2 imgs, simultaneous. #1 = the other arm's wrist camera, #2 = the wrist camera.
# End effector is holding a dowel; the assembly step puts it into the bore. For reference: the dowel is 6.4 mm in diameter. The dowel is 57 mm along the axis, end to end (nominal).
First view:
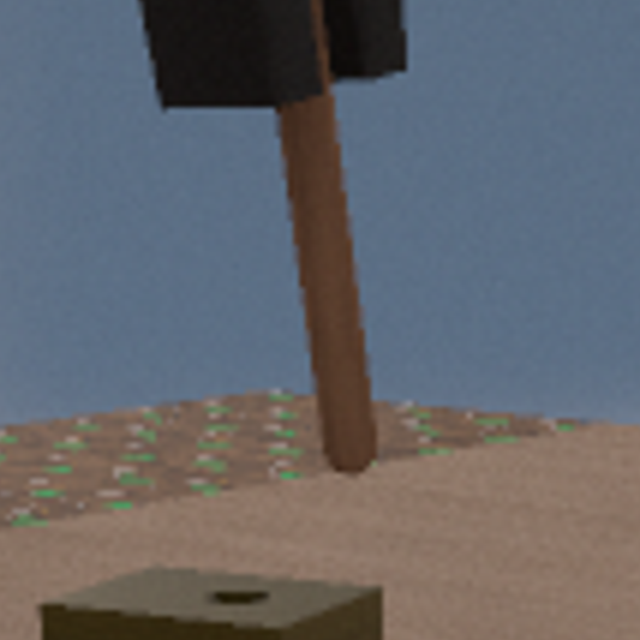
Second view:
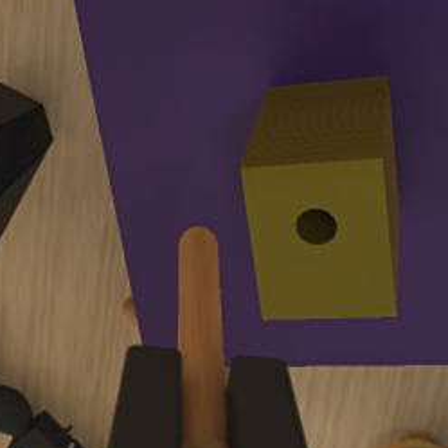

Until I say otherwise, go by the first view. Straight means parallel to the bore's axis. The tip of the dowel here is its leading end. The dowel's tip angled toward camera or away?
away

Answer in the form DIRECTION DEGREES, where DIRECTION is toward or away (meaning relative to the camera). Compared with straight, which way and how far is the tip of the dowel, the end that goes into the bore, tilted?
away 8
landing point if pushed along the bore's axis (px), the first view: (354, 571)
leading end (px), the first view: (354, 473)
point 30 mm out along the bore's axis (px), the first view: (232, 324)

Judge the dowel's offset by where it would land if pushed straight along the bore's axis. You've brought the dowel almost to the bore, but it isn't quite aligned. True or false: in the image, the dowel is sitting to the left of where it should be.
False

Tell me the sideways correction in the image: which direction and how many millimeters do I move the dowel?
Left, 13.3 mm
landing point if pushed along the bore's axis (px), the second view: (209, 206)
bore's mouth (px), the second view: (316, 226)
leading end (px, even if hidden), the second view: (198, 236)
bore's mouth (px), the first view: (238, 597)
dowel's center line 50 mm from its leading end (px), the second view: (202, 422)
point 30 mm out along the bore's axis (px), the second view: (300, 316)

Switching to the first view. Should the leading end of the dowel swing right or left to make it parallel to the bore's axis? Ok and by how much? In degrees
left, 7 degrees
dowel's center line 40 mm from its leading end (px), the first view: (307, 122)

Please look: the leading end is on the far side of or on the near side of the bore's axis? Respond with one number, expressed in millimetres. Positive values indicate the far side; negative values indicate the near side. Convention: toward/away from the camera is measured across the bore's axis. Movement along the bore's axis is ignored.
13.3

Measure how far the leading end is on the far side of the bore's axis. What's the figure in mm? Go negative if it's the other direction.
13.3
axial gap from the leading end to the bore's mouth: 11.6 mm
